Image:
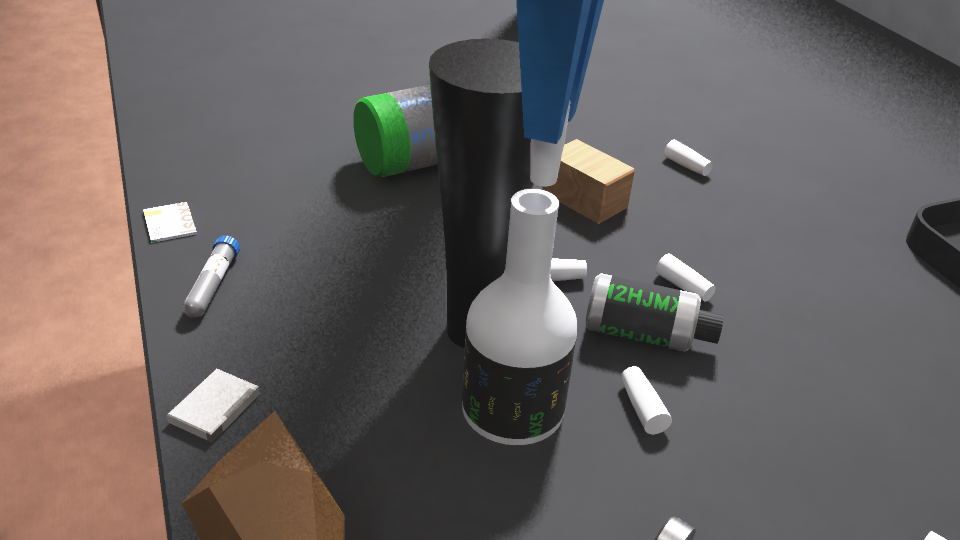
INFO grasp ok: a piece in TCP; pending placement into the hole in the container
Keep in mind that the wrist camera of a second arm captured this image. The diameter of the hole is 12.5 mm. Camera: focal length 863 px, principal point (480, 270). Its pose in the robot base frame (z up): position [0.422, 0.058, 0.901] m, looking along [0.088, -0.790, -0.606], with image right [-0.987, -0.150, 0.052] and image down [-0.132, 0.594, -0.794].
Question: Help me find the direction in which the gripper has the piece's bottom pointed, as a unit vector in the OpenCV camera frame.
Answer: [-0.05, 0.80, 0.60]
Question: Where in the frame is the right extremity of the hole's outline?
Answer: (551, 203)
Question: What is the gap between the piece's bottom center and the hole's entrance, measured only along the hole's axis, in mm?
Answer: 9.2
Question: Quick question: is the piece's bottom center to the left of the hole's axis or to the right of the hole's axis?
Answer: Right
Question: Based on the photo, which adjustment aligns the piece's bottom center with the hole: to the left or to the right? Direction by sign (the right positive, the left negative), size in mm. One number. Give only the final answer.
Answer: -2.1
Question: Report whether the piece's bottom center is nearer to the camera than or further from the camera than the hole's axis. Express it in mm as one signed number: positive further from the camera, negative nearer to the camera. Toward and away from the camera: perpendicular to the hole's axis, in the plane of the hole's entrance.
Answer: 1.1
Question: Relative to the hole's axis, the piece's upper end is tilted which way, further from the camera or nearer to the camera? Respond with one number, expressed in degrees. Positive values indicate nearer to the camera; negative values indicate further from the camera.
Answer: -0.6
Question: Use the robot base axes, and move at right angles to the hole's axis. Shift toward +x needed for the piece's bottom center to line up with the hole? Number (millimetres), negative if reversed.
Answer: 2.1
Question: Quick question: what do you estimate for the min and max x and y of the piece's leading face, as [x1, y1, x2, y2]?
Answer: [530, 172, 556, 186]
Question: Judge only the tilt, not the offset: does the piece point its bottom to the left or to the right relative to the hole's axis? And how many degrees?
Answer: 0.1° right
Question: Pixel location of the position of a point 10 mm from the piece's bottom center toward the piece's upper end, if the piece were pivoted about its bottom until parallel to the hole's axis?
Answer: (546, 155)
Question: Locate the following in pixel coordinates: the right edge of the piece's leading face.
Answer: (556, 180)
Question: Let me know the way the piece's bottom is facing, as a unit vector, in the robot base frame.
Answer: [0.00, 0.01, -1.00]
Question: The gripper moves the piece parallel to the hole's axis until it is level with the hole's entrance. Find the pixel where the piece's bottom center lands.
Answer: (541, 200)
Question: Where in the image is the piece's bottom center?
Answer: (543, 179)
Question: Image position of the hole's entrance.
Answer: (535, 201)
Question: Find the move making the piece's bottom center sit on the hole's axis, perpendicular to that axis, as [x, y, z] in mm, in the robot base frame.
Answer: [2.1, 1.1, 0.0]
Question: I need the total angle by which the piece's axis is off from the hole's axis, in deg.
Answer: 0.7
